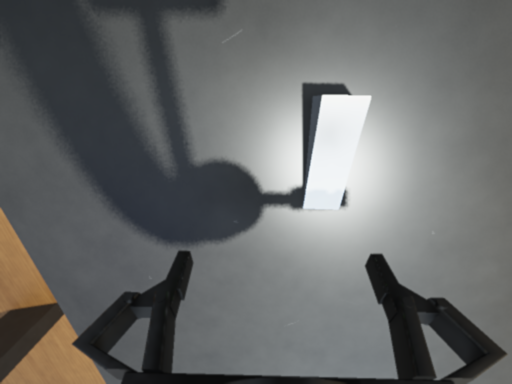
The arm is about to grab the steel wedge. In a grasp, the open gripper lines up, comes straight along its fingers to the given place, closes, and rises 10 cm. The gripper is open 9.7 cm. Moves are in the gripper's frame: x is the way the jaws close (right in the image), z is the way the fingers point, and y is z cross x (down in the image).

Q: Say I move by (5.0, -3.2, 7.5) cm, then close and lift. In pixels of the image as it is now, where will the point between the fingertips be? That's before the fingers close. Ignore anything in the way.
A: (347, 141)

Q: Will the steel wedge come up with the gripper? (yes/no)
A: yes
